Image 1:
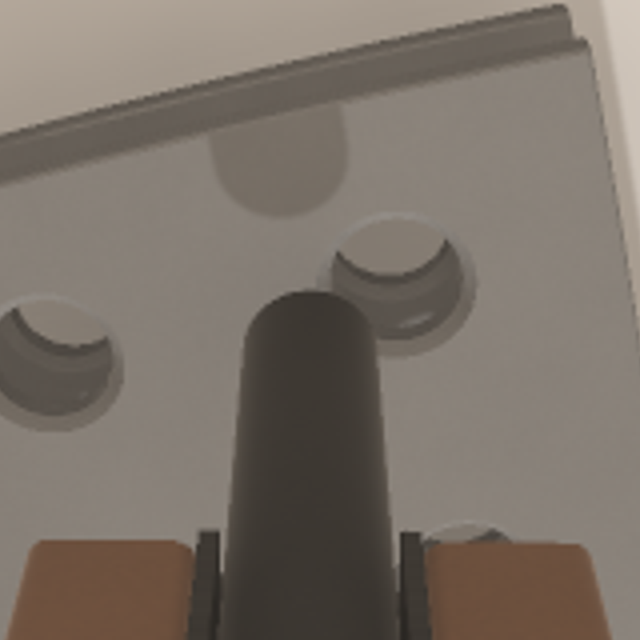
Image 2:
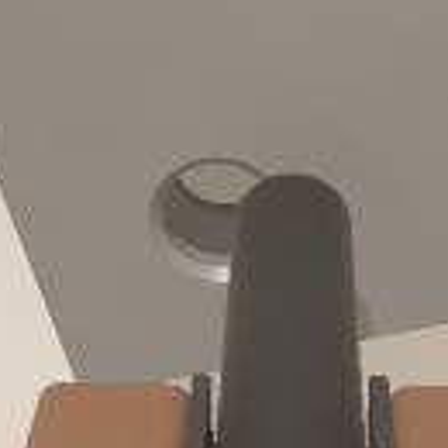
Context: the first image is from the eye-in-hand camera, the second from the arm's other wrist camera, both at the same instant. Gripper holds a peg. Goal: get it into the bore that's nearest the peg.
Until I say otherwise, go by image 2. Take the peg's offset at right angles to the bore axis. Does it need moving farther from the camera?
Yes.
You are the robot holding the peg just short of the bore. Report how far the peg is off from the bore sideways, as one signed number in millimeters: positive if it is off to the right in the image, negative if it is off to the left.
+8.5 mm
